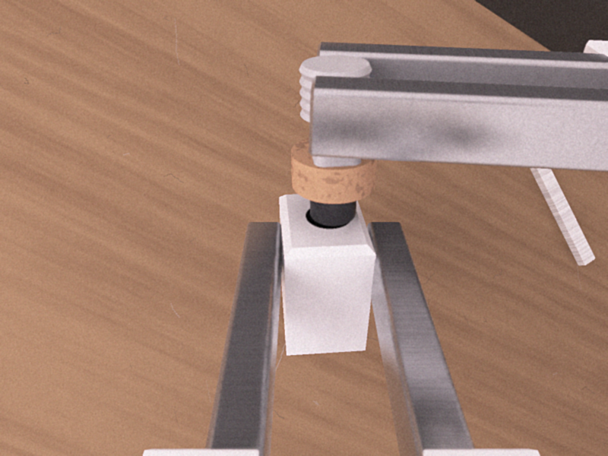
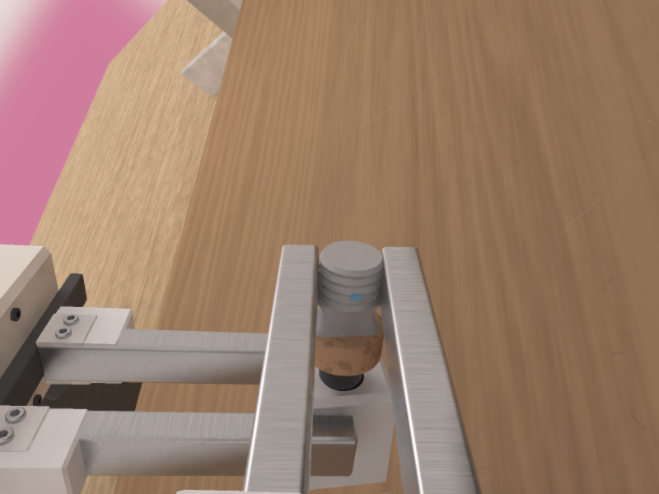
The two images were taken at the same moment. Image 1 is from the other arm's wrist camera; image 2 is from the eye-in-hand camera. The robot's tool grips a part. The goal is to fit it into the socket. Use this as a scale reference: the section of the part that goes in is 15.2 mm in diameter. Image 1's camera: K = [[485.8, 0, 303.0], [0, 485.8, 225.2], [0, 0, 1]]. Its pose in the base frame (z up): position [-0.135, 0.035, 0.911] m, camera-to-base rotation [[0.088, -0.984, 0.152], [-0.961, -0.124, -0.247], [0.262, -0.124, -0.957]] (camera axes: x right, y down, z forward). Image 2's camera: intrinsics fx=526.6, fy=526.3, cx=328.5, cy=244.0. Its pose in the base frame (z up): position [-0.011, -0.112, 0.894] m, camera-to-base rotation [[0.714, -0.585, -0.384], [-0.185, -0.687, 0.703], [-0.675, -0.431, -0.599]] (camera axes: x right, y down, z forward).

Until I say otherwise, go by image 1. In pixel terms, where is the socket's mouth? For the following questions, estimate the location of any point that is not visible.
x=328, y=215
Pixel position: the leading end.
x=332, y=214
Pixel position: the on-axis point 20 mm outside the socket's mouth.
x=330, y=162
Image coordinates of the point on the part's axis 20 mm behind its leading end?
x=333, y=158
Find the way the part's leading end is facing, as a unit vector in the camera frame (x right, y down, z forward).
[0.02, 0.84, 0.54]
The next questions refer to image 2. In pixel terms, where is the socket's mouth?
x=342, y=375
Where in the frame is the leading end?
x=340, y=375
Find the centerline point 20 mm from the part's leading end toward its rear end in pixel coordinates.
x=344, y=329
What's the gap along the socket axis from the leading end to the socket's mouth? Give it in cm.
0.13 cm
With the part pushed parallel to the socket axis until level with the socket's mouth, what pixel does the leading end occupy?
x=339, y=377
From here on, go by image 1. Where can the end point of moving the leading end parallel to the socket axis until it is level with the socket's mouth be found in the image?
x=332, y=217
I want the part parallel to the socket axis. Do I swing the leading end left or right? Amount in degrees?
1° left
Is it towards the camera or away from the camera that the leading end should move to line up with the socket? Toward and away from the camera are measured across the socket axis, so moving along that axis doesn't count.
away
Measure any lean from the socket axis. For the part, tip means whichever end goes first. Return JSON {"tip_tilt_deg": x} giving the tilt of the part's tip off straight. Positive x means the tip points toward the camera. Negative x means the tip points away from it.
{"tip_tilt_deg": 2}
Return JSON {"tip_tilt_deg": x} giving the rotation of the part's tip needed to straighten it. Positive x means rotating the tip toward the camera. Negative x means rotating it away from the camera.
{"tip_tilt_deg": -2}
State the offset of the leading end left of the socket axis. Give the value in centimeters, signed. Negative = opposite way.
-0.14
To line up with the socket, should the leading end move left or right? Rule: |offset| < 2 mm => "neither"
neither
